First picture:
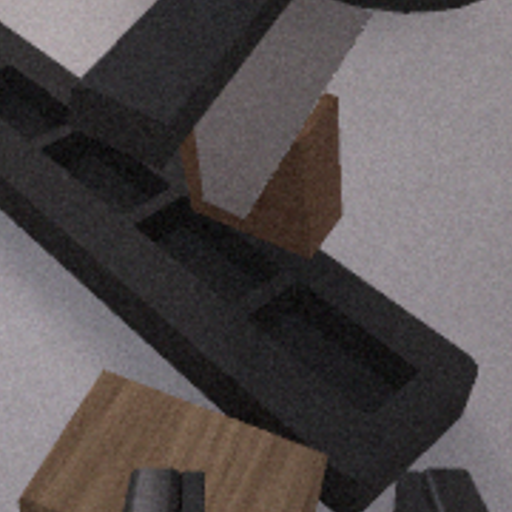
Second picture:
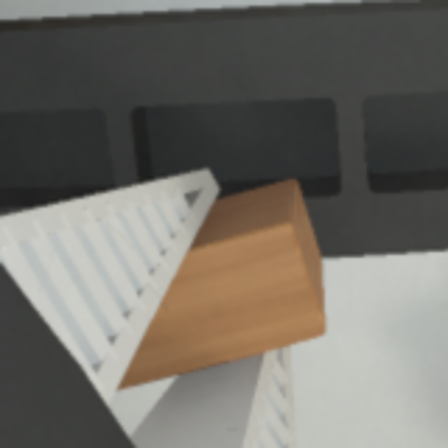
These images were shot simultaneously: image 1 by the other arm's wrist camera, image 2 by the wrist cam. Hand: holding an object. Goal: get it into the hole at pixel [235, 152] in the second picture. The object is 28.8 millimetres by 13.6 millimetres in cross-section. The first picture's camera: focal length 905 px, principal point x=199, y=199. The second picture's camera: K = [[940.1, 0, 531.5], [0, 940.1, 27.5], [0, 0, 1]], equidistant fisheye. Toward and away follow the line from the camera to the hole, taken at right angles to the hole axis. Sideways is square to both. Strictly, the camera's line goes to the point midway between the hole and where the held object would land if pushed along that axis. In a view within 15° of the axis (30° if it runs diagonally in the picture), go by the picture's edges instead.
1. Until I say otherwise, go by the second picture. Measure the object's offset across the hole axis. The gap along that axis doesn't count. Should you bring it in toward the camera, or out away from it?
In toward the camera

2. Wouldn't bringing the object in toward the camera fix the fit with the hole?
Yes

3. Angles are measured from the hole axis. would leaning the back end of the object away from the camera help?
yes

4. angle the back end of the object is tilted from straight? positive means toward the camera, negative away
+10°

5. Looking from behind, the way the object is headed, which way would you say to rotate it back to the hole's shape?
Clockwise.

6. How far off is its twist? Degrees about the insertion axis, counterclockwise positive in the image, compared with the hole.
+12

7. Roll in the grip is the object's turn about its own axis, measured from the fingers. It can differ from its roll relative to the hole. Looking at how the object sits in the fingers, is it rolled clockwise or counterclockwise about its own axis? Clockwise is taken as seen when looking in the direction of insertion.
Clockwise
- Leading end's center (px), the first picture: x=266, y=212
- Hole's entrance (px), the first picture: x=206, y=246
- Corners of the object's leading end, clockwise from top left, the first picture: x=226, y=169, x=344, y=214, x=310, y=260, x=191, y=210
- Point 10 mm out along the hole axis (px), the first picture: x=208, y=211
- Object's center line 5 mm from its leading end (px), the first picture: x=264, y=195
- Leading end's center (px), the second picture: x=215, y=249
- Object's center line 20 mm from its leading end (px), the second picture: x=198, y=286
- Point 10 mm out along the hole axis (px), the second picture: x=226, y=174
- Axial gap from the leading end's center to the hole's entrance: 4.4 mm
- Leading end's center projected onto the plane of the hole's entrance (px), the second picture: x=219, y=237
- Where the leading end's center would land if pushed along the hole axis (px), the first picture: x=264, y=228

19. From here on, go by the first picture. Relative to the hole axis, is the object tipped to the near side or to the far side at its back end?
Near side

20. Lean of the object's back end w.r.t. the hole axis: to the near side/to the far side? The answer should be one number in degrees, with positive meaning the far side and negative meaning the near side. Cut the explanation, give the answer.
-5
